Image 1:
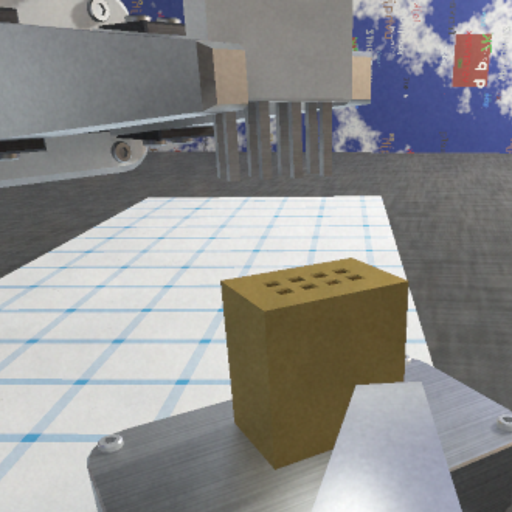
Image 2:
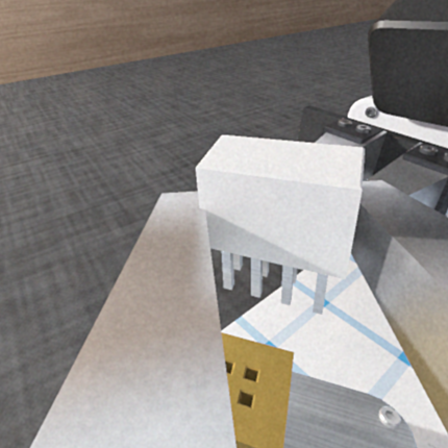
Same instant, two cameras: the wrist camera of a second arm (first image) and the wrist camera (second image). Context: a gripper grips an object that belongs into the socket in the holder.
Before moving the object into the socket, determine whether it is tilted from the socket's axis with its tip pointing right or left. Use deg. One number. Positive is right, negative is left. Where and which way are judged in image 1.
0

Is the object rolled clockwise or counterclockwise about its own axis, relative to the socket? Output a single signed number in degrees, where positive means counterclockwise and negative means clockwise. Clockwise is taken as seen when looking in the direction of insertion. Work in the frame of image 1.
-4

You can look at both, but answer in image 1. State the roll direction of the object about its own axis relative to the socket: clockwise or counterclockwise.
Clockwise

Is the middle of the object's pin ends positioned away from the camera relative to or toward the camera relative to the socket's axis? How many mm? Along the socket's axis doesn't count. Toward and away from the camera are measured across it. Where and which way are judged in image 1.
Toward, 10.8 mm

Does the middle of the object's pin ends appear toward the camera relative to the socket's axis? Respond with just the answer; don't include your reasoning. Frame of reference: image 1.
Yes

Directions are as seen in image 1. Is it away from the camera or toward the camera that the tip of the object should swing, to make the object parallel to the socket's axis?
Away

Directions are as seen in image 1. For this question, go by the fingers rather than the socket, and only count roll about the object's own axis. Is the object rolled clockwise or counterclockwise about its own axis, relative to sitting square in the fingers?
Clockwise

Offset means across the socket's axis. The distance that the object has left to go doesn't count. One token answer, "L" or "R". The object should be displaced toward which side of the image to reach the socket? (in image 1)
R

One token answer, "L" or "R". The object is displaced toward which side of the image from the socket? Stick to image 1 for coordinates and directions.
L
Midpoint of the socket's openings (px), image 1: (314, 280)
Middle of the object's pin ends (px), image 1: (275, 176)
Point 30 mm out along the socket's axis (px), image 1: (309, 109)
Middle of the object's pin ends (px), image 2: (274, 286)
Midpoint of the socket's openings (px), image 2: (211, 373)
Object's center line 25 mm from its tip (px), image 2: (279, 163)
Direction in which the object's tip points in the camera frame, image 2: [0.11, 0.86, 0.50]
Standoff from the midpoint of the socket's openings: 20.6 mm
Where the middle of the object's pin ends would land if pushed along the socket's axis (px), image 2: (268, 358)
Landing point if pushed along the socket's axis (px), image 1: (281, 300)
